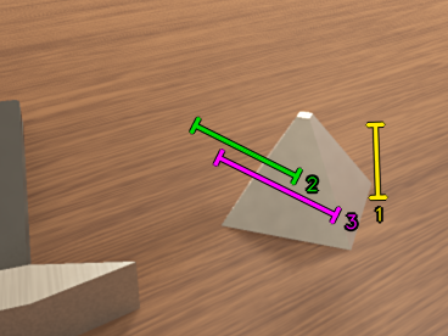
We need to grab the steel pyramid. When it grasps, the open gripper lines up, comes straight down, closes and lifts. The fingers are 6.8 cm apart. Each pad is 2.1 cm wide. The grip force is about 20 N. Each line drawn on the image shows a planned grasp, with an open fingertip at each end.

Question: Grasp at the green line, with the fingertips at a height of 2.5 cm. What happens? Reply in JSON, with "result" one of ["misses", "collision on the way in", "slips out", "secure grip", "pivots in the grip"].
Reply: {"result": "collision on the way in"}
